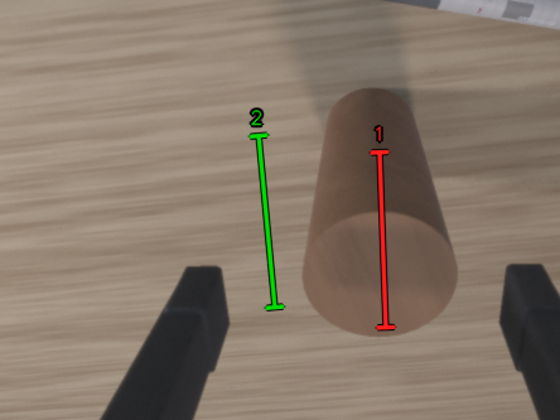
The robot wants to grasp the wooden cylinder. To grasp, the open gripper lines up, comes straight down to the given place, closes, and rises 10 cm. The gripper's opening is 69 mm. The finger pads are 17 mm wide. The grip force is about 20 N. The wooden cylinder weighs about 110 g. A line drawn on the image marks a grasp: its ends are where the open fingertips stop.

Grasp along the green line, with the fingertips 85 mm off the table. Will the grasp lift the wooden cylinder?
No.
